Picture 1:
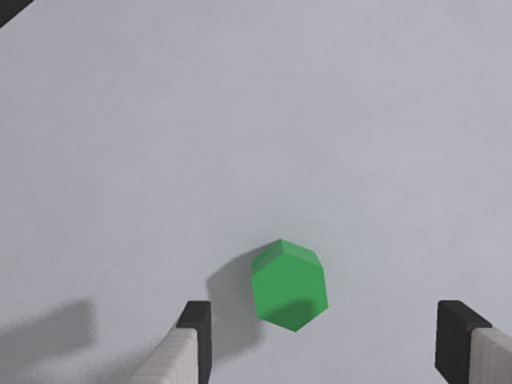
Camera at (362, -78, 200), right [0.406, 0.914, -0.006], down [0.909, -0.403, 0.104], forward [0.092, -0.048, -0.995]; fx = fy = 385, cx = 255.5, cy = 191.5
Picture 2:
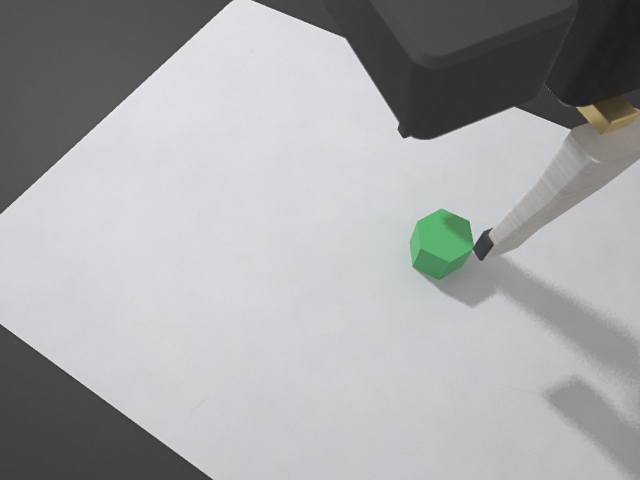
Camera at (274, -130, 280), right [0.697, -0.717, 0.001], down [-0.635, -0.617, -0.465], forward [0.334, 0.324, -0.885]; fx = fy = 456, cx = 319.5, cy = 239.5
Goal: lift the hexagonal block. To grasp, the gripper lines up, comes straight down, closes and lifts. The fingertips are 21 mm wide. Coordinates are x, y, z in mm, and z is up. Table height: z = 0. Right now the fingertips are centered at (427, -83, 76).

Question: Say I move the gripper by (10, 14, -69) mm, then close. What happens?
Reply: A finger hits the hexagonal block on the way in.

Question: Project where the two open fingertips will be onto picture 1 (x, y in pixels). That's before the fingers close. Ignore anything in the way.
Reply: (260, 278) and (406, 277)
